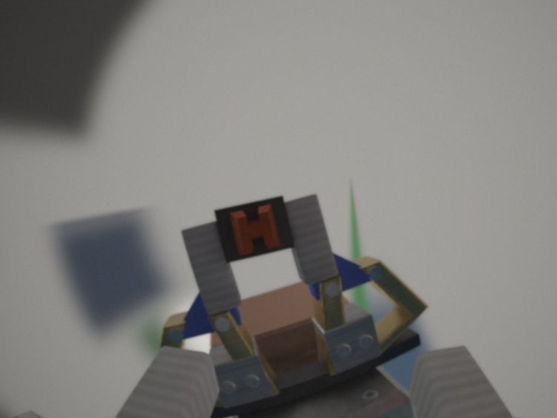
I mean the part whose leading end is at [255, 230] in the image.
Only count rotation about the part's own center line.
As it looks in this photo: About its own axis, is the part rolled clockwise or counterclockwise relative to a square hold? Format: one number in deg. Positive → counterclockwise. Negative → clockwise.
-3

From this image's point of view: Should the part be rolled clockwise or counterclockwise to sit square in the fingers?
counterclockwise

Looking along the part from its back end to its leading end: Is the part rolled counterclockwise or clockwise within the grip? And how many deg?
counterclockwise, 3°
